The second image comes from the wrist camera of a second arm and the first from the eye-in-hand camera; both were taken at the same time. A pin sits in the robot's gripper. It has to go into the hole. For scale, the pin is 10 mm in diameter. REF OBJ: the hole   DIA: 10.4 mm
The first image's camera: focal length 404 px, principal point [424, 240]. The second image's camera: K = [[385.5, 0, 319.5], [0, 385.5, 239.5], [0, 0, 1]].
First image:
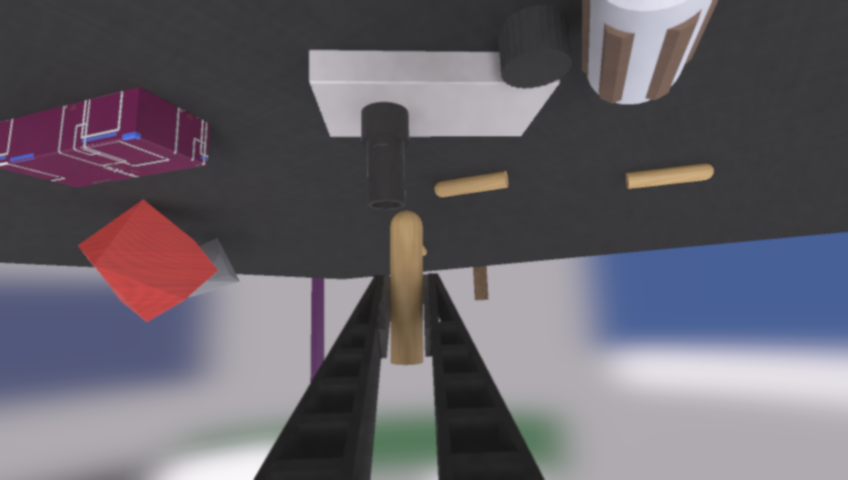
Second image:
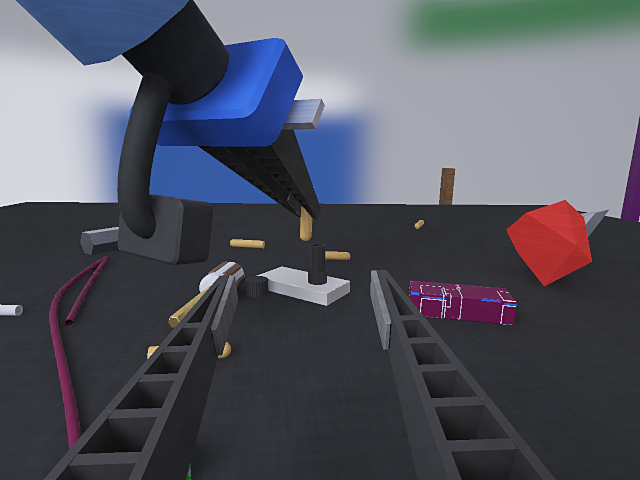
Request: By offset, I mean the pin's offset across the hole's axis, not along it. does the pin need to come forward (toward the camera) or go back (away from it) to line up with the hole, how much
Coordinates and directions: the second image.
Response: back, 5.0 mm

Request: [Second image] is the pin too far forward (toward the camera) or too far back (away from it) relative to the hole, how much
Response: too far forward, 5.0 mm

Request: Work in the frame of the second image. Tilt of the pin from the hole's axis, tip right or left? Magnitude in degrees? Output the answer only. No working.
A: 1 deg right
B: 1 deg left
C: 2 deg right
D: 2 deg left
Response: D

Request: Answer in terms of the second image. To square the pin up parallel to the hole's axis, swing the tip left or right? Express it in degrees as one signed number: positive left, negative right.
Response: -2

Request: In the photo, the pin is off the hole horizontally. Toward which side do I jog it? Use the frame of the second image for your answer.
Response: The right side

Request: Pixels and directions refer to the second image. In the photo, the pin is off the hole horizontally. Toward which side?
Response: The left side
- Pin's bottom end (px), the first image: [406, 211]
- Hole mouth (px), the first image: [386, 205]
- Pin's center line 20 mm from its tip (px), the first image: [406, 274]
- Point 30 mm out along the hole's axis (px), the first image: [388, 293]
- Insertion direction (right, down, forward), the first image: [-0.03, -0.99, 0.16]
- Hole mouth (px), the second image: [318, 245]
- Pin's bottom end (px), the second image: [305, 240]
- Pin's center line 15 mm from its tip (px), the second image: [306, 223]
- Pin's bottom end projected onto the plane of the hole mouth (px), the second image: [305, 246]
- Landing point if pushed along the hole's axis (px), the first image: [406, 196]

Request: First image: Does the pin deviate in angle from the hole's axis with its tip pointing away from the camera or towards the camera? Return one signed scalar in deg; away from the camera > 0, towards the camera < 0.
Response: -2
